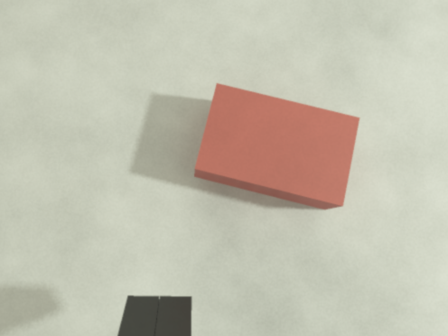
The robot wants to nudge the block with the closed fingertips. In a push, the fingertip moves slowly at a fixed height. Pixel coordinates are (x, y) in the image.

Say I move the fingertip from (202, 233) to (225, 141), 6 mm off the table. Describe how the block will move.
It slides, and turns clockwise by about 30° (seen from above).
